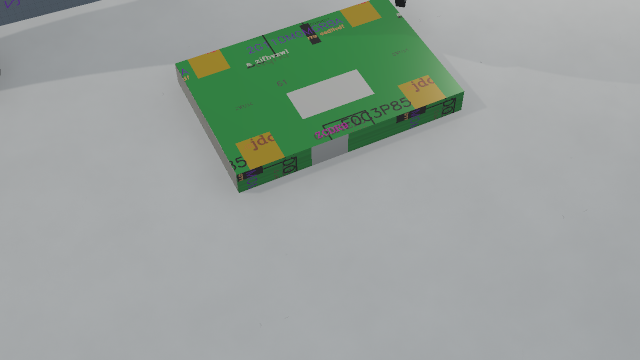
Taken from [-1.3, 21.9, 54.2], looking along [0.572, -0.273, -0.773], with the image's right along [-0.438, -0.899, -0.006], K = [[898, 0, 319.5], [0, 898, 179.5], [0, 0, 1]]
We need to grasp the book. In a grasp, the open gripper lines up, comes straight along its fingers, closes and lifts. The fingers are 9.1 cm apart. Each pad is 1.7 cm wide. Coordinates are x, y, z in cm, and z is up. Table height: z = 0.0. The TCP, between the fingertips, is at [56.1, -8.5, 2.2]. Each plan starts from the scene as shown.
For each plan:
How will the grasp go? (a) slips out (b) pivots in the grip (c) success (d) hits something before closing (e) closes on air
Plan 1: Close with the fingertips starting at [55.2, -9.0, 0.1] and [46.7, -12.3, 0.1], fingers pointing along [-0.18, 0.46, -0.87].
d
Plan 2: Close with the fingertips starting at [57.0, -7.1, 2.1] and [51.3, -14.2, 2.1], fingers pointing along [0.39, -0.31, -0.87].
a
